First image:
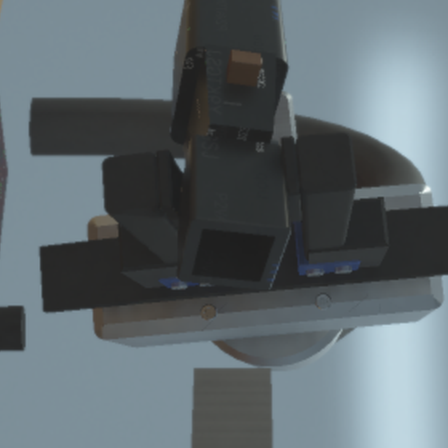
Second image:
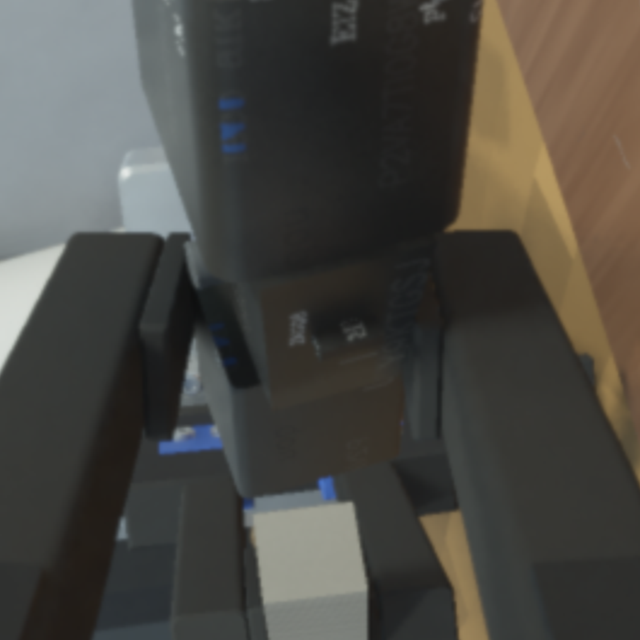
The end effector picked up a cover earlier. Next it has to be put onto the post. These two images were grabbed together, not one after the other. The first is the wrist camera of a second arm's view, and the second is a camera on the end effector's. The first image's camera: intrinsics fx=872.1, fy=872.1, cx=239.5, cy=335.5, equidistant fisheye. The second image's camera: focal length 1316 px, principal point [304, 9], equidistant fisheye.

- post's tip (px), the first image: [232, 388]
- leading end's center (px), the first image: [232, 256]
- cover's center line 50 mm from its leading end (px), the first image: [226, 79]
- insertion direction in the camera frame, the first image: [0.00, 0.82, -0.58]
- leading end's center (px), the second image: [297, 413]
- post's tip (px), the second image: [309, 552]
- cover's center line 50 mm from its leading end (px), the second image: [291, 69]
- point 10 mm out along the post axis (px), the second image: [306, 514]
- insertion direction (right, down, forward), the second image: [0.03, 0.76, 0.65]
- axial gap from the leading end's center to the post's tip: 24 mm
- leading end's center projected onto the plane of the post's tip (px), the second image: [305, 516]
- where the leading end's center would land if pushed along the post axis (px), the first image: [231, 371]

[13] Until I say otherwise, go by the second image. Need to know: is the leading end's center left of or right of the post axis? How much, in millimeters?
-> 0 mm

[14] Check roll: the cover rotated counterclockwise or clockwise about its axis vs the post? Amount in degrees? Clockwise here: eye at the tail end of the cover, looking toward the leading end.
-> counterclockwise, 11°

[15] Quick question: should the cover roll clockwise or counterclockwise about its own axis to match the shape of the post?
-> clockwise

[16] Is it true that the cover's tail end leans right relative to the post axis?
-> yes

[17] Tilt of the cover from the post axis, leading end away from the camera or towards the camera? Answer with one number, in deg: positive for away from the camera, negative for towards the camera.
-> 0

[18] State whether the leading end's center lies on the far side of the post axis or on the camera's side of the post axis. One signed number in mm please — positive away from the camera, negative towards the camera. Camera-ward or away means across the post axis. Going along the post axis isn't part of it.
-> 5

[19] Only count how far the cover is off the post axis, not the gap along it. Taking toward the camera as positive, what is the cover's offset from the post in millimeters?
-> -5 mm

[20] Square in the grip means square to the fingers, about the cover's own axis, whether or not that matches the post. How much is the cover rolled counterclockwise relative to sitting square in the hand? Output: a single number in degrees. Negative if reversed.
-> 18

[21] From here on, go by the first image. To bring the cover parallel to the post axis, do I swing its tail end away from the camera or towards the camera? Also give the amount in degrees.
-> 0°

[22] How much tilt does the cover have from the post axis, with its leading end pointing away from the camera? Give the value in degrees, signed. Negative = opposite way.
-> 0
